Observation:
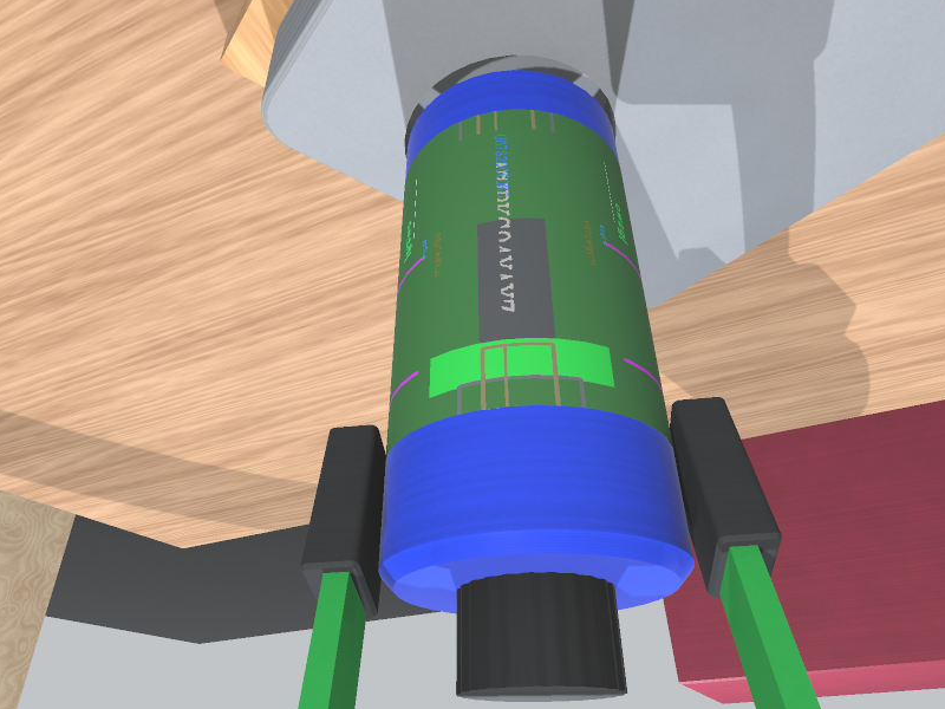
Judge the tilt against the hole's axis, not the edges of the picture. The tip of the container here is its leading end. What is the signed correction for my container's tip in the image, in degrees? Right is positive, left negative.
-2°
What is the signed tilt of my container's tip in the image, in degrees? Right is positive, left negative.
2°
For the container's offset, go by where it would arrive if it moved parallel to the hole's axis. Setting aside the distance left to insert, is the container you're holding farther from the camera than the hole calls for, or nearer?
Nearer
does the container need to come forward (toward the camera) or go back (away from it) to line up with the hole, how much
back, 1.7 mm
